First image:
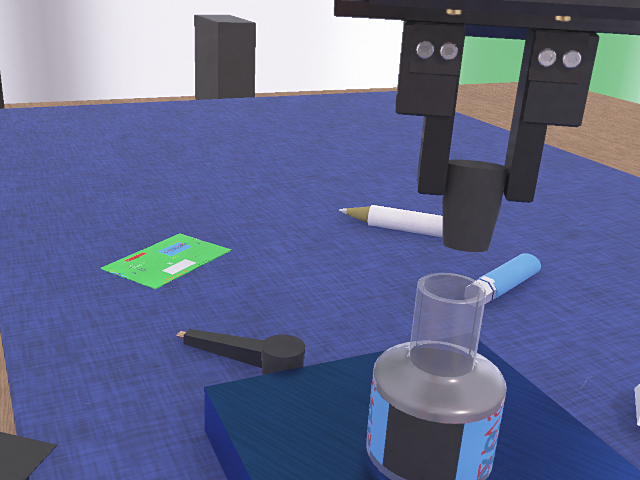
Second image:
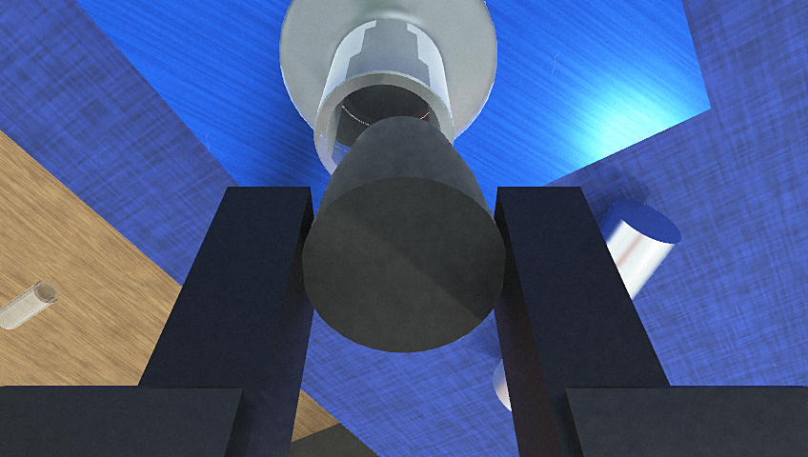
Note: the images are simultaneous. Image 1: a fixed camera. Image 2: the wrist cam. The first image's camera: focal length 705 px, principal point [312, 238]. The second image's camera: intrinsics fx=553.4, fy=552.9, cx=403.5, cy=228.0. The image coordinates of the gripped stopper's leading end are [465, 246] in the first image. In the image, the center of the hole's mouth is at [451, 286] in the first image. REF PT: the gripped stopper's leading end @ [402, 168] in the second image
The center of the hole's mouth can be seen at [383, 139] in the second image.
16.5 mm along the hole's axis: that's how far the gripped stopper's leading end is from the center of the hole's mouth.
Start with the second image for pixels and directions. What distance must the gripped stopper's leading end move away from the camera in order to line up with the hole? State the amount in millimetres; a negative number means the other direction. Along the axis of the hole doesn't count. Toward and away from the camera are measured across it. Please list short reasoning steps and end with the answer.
The second image: leading end at [402, 168], hole at [383, 139]
The first image: leading end at [465, 246], hole at [451, 286]
Let g be the gap along the axis, d the offset away from the second image's camera, and s the offset to the right in the second image
s ≈ 3.4 mm
In the second image it looks 4.4 mm out along the axis: 0.45 g + 0.89 d - 0.03 s = 4.4
In the first image it looks 16.4 mm out along the axis: 0.9 g - 0.43 d + 0.04 s = 16.4
Solving: g = 16.5 mm, d = -3.3 mm
Answer: 3.3
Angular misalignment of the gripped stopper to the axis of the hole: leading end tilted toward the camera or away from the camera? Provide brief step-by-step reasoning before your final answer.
If it were straight, the gripped stopper would be seen about 30° from end-on
It's seen about 21° from end-on
Its rear end leans 30 - 21 = 9° toward the camera, so its leading end points away from the camera
Answer: Away
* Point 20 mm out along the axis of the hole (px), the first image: [458, 239]
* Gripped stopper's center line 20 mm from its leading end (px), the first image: [472, 195]
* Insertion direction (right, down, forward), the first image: [-0.05, 0.92, 0.38]
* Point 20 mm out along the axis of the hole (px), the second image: [380, 196]
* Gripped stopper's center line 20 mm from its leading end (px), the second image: [403, 224]
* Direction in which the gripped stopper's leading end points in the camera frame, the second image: [-0.01, -0.46, 0.89]
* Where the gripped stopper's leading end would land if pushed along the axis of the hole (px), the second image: [402, 124]
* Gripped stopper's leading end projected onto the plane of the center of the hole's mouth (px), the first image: [459, 284]
